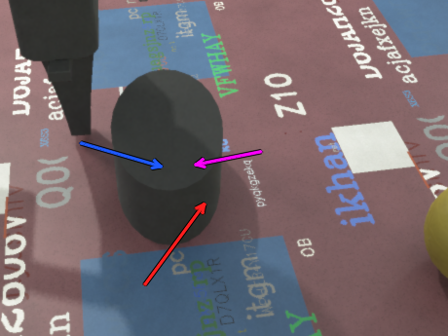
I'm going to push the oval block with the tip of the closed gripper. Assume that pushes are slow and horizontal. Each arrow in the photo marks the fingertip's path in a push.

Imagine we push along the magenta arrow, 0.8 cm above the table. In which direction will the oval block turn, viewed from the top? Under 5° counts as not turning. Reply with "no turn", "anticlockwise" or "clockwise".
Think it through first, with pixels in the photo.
The push goes from (260, 151) to (196, 164).
In the photo, it goes mostly left.
The center of mass is at (167, 152). Projected to the push's height, it's at (168, 170).
The push's line passes through the center of mass.
Pushing left, through the center of mass, slides it with almost no turn.
Answer: no turn
